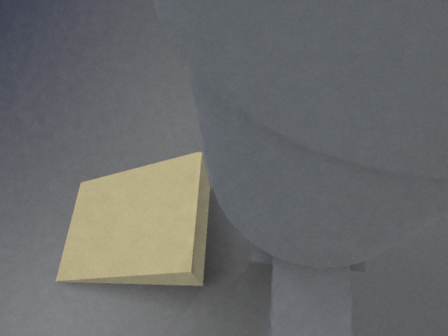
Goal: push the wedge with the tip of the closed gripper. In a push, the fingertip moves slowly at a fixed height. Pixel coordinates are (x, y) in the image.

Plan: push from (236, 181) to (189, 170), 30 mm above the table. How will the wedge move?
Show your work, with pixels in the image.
In the image, it goes mostly left.
The center of mass is at (152, 224). Projected to the push's height, it's at (144, 215).
The push's line passes above the center of mass.
Pushing left, above the center of mass, turns it counterclockwise.
Answer: It slides, and turns counterclockwise by about 15° (seen from above).
